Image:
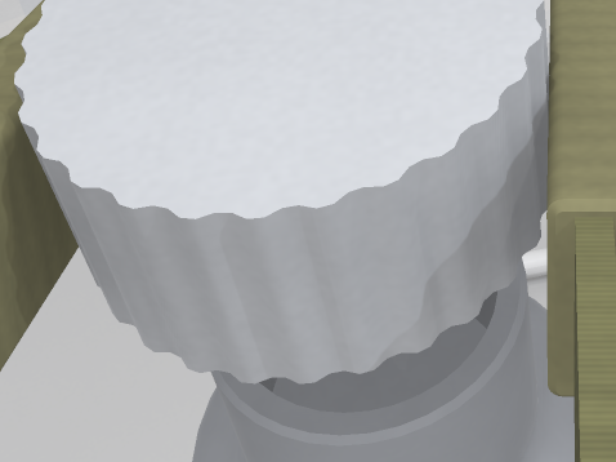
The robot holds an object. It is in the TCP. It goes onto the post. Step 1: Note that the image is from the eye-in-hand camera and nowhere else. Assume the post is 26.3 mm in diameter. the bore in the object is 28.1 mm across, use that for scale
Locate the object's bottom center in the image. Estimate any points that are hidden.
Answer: [325, 181]
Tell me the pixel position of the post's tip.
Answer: [365, 293]
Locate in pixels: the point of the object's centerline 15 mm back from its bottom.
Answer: [287, 27]
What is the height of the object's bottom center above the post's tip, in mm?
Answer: 14.3 mm
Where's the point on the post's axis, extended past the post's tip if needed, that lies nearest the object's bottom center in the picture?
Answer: [337, 174]
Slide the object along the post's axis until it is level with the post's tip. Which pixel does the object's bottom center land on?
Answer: [355, 299]
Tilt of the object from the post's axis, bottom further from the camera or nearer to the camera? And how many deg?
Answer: 0.0°
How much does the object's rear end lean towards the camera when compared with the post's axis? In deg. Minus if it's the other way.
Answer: 0.0
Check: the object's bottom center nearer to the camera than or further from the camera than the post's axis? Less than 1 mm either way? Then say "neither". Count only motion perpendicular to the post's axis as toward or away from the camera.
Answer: neither
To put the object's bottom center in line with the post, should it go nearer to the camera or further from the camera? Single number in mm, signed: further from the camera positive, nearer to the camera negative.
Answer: 0.3
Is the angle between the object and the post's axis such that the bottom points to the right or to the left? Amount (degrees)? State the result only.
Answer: 0.0°
